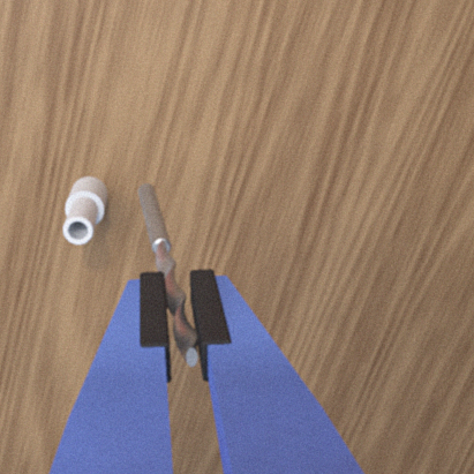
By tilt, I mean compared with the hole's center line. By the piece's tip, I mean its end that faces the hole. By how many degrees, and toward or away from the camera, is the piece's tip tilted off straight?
7 degrees, toward the camera.

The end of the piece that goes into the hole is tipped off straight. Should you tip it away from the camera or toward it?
away

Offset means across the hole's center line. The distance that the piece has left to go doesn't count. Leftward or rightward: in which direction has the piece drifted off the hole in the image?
Rightward

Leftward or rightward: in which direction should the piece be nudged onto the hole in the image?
Leftward

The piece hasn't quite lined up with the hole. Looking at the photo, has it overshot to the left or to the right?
It has overshot to the right.

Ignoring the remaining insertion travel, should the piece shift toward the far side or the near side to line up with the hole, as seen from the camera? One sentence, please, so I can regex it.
It should shift toward the far side.

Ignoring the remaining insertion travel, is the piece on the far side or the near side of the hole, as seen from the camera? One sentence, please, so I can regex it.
It is on the near side.

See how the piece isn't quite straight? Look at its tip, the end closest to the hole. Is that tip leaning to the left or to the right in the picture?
Left

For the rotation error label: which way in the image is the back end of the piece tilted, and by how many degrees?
Right, 10°
